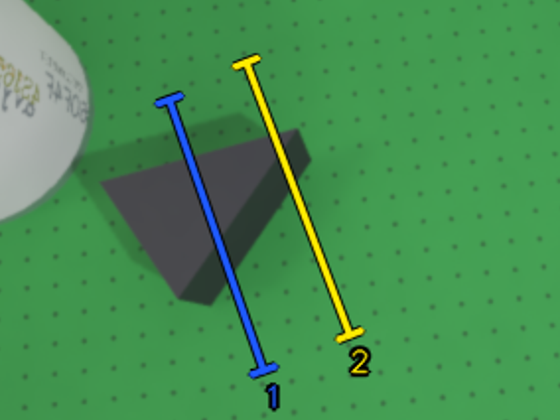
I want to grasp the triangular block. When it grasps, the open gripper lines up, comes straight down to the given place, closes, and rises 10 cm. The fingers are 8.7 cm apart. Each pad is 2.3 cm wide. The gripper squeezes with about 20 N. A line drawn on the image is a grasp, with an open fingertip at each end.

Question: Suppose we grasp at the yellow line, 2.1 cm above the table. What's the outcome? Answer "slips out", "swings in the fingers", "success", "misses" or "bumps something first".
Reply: success
